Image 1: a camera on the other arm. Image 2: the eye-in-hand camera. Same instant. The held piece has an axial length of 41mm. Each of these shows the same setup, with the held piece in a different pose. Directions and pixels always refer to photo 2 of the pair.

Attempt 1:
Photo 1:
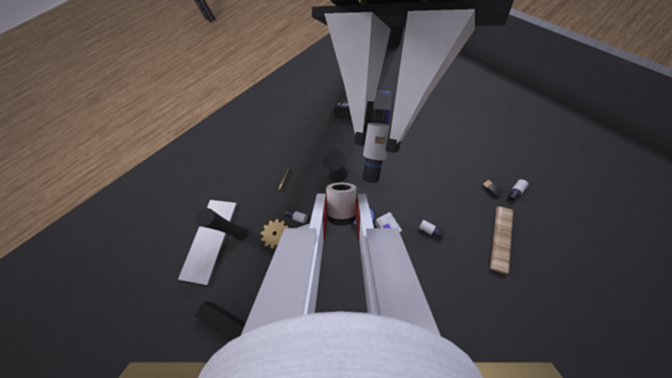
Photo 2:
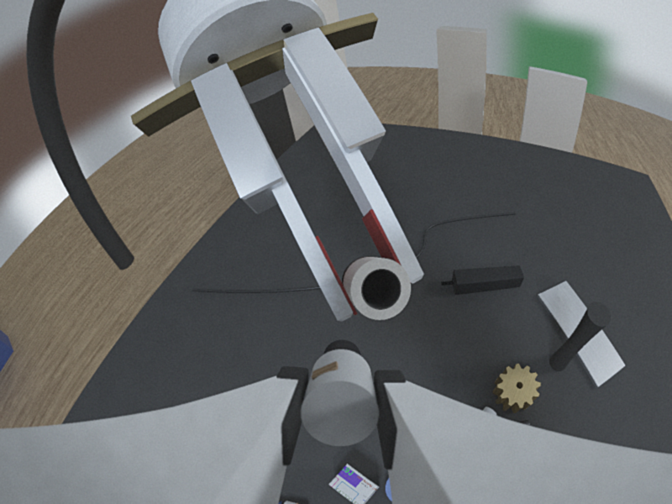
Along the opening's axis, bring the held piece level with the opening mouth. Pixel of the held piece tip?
[341, 355]

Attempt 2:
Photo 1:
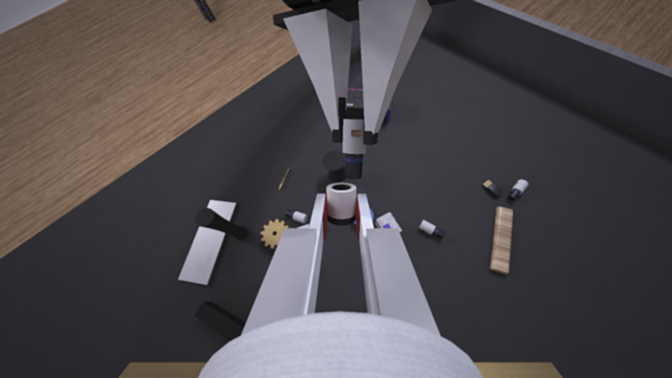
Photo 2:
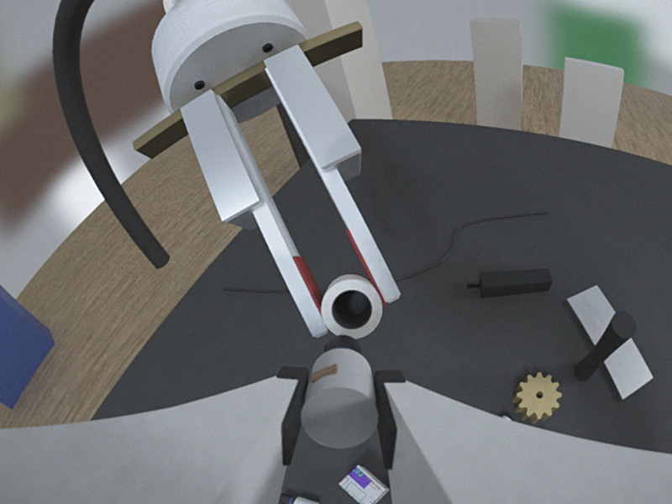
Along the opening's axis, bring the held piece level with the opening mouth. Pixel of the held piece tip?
[342, 347]

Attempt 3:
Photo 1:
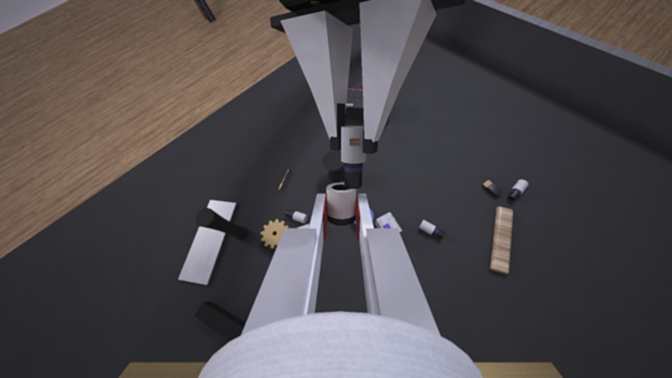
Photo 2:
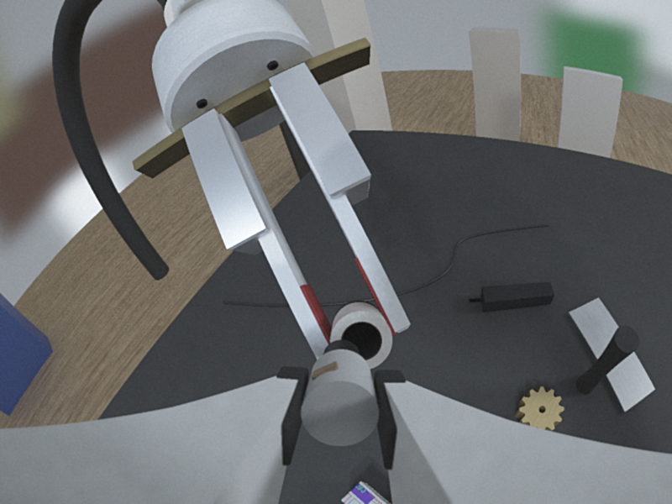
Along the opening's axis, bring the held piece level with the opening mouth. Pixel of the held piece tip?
[341, 356]

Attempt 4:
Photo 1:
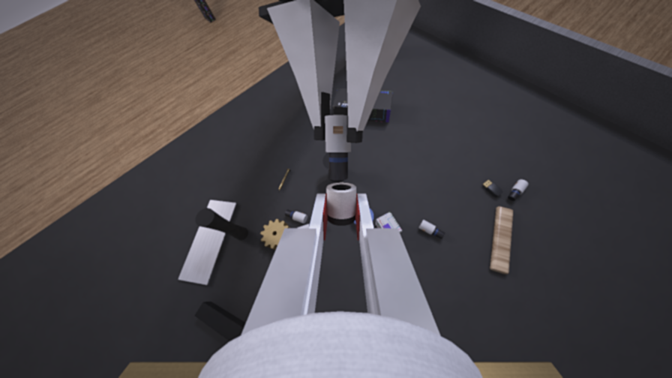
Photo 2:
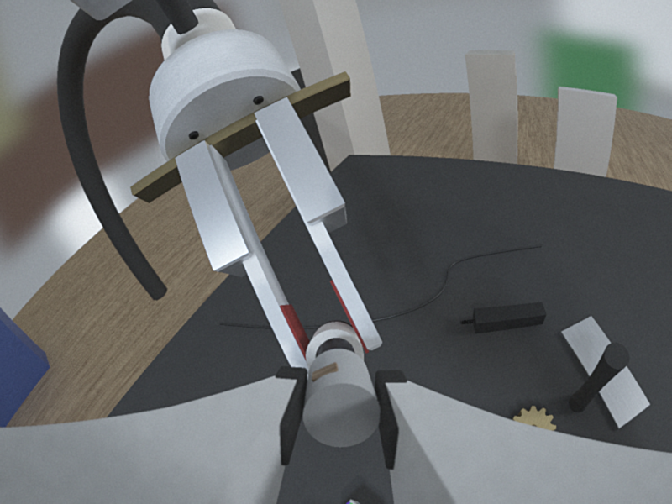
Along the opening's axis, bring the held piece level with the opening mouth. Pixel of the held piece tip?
[336, 350]
